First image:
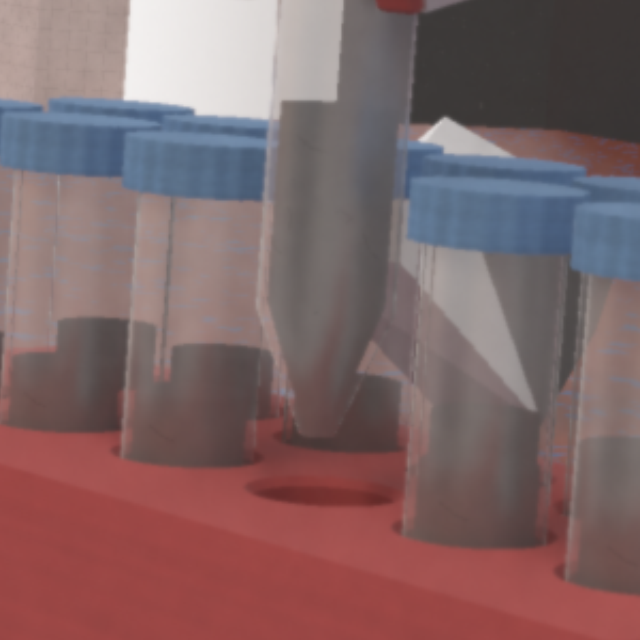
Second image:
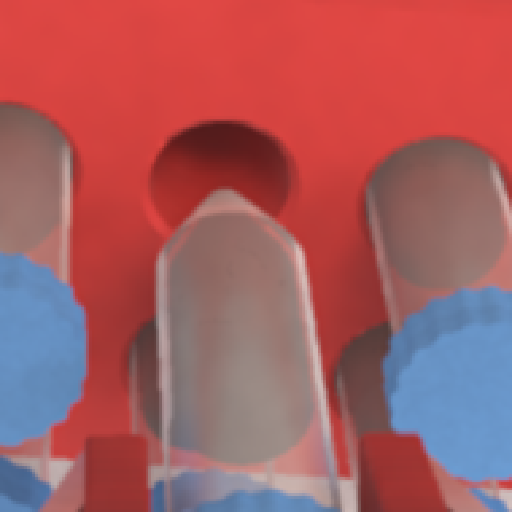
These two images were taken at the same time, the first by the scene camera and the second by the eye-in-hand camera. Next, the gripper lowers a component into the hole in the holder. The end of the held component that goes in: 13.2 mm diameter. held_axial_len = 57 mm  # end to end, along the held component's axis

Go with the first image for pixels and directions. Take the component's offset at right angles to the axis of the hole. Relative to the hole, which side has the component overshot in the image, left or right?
Left

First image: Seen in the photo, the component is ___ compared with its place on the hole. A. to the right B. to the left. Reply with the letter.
B

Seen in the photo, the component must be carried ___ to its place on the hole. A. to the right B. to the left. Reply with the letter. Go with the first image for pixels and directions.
A

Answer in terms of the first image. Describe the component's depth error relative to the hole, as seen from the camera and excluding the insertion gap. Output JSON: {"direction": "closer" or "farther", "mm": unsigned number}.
{"direction": "closer", "mm": 1}

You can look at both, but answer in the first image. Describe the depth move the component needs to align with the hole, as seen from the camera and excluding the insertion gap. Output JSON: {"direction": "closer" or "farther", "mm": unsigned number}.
{"direction": "farther", "mm": 1}

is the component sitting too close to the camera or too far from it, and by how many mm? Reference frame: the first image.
too close to the camera, 1 mm
